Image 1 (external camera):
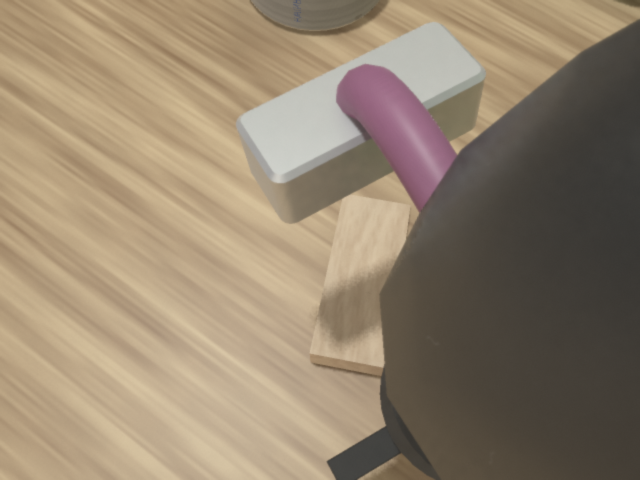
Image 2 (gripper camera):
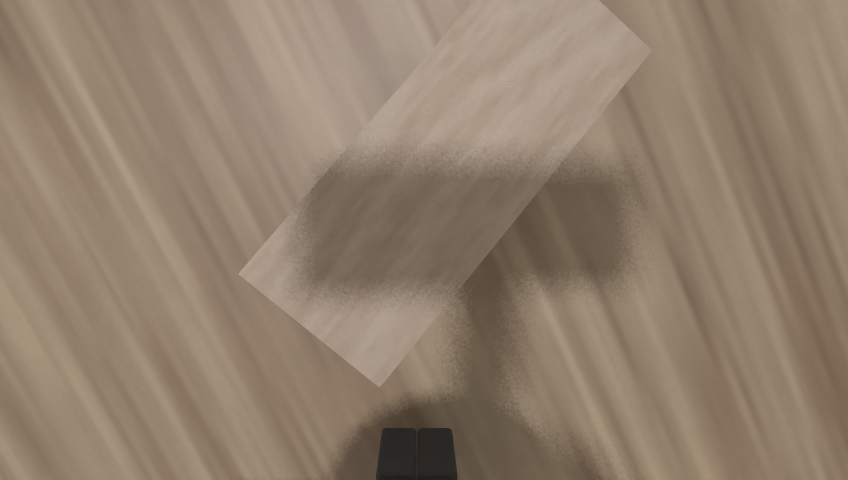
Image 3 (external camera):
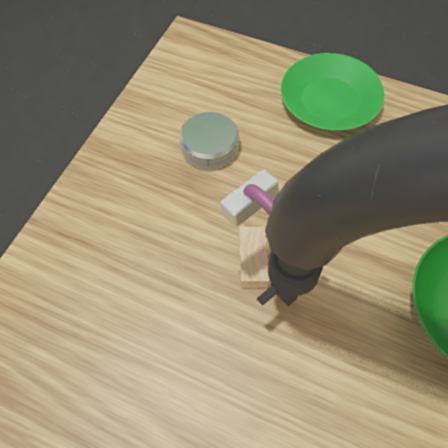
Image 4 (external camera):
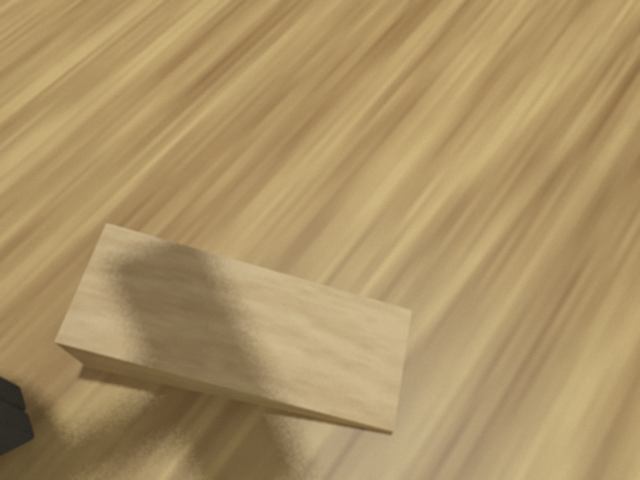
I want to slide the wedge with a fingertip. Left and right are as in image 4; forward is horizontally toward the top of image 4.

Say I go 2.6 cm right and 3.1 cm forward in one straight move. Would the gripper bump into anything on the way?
Yes
